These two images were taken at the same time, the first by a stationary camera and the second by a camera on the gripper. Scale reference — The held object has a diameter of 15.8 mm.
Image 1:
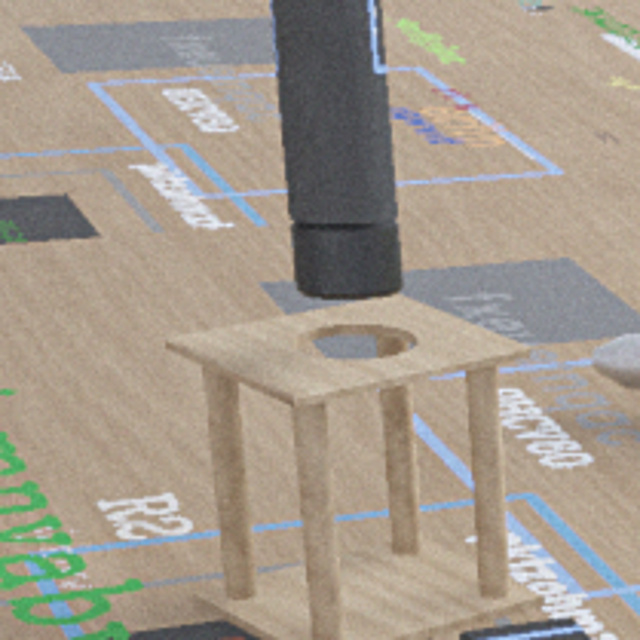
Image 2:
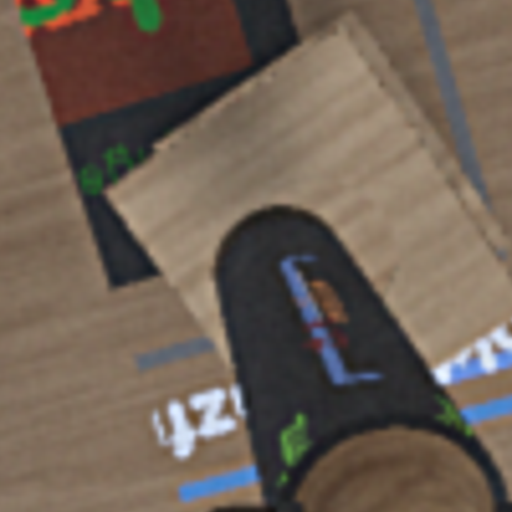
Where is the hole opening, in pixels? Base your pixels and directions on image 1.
(355, 341)
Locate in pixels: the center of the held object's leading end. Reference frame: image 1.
(350, 294)
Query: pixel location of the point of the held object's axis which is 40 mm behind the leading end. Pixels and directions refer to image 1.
(327, 20)
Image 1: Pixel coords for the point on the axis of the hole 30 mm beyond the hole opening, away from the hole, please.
(340, 147)
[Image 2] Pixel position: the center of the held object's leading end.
(280, 270)
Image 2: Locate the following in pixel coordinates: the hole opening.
(320, 256)
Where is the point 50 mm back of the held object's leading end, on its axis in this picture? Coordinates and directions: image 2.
(329, 383)
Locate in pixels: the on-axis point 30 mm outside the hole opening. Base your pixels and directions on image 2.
(307, 313)
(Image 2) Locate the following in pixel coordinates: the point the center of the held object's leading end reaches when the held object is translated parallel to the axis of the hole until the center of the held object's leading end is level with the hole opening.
(285, 255)
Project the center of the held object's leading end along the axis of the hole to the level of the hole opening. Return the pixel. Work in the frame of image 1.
(355, 350)
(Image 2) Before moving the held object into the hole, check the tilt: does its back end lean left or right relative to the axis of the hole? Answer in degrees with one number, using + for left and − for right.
-9
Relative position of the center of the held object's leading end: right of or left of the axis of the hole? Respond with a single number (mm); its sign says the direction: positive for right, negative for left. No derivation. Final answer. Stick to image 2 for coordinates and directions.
-4.3
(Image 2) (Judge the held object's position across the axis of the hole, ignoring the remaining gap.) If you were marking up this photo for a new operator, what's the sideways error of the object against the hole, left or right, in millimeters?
Left, 4.3 mm
